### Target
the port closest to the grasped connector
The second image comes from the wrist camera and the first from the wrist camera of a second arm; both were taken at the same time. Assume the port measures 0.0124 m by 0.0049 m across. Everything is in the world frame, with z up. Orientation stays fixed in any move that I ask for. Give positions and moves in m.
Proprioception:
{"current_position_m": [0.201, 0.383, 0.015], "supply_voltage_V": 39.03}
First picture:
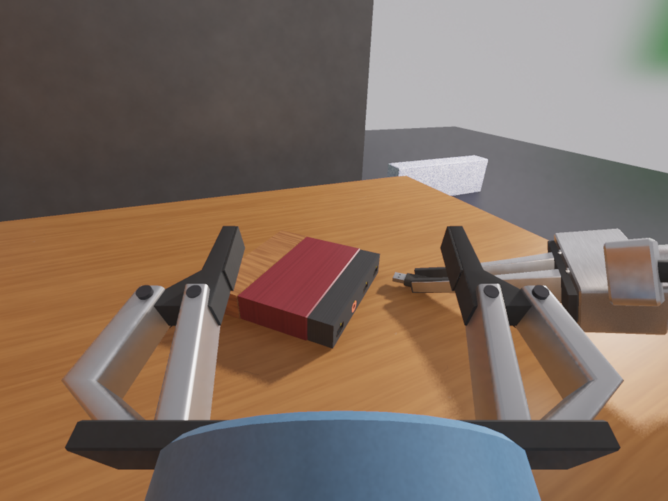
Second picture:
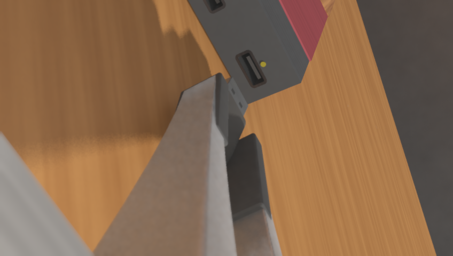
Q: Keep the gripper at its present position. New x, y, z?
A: [0.201, 0.383, 0.015]
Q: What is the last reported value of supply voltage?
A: 39.03 V
